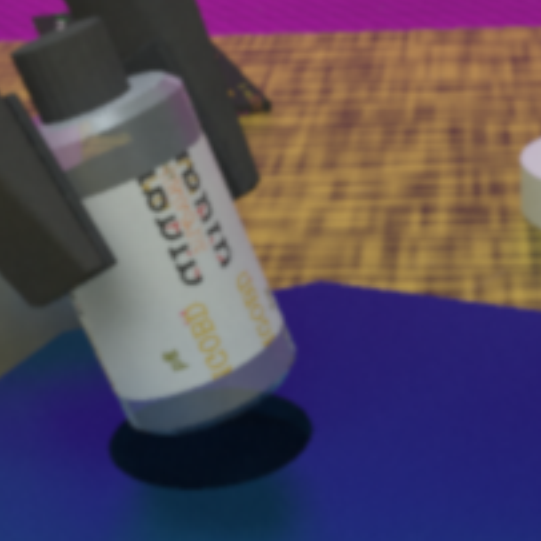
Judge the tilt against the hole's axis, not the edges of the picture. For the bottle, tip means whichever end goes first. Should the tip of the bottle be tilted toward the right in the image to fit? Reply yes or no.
no
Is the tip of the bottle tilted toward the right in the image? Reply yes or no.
yes
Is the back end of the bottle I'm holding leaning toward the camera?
No.
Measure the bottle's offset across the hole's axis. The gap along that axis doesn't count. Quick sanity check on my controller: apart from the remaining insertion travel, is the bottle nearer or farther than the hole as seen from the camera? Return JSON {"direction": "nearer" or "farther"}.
{"direction": "nearer"}
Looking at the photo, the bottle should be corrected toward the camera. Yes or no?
No
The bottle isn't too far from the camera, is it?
No, it isn't.
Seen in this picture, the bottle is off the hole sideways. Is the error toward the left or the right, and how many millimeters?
Toward the right, 1.8 mm
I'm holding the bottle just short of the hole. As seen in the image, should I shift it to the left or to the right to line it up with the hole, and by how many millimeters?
To the left, 1.8 mm
